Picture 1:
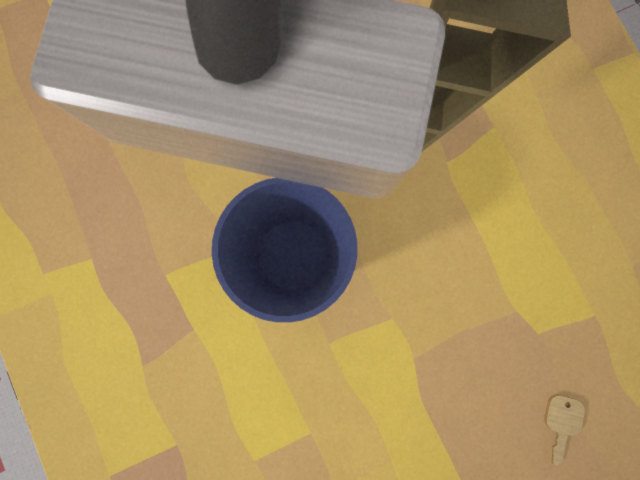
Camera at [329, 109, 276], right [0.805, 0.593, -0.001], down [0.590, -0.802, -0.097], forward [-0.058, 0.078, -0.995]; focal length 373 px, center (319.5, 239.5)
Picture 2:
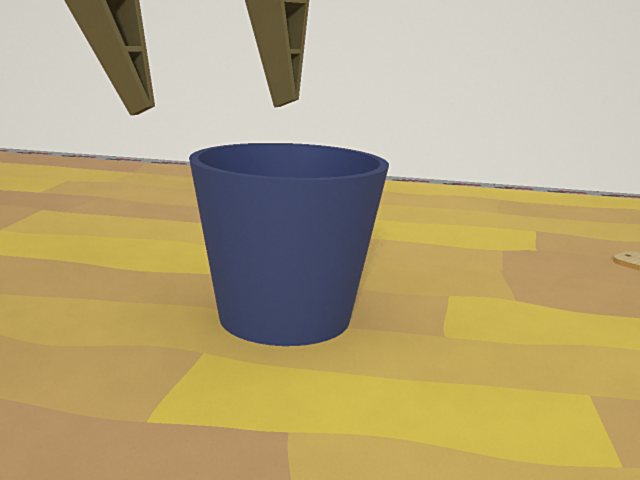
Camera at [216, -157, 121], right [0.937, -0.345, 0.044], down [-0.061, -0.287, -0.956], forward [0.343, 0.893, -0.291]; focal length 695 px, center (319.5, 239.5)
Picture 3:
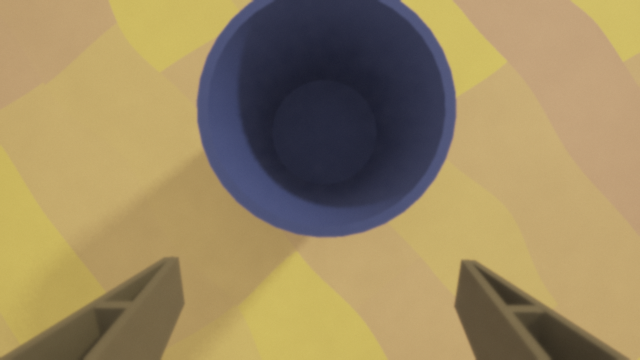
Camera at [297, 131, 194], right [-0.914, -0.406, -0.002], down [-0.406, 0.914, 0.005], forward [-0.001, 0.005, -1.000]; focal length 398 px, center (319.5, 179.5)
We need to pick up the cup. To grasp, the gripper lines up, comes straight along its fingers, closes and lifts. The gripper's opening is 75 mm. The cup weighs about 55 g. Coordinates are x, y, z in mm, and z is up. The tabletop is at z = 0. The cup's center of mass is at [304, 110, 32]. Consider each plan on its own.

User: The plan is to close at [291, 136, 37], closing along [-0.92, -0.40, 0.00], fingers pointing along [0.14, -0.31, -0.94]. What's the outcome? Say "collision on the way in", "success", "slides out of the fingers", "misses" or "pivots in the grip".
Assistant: slides out of the fingers

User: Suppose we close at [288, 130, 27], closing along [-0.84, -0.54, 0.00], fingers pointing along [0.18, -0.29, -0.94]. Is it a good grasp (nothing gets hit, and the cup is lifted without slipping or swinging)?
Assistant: No
